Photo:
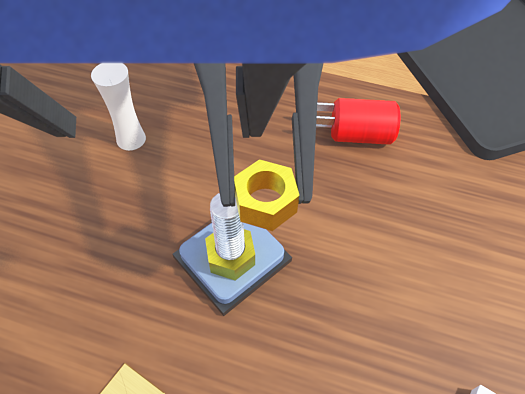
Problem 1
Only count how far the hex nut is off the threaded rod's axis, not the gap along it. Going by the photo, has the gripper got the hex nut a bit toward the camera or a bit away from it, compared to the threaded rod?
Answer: A bit toward the camera, 7.4 mm.

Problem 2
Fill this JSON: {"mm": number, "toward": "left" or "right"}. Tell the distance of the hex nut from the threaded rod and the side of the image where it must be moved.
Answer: {"mm": 18.2, "toward": "left"}

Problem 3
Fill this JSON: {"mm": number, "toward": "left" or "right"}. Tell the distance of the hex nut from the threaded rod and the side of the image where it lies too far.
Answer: {"mm": 18.2, "toward": "right"}
